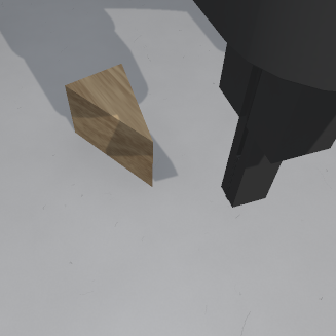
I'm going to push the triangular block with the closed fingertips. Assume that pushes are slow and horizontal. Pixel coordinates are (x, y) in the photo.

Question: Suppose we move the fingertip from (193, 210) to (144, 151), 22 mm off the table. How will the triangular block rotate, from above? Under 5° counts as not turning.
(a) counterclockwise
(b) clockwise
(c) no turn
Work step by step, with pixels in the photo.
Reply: In the photo, it goes mostly up.
The center of mass is at (113, 119). Projected to the push's height, it's at (113, 114).
The push's line passes through the center of mass.
Pushing up, through the center of mass, slides it with almost no turn.
Answer: c
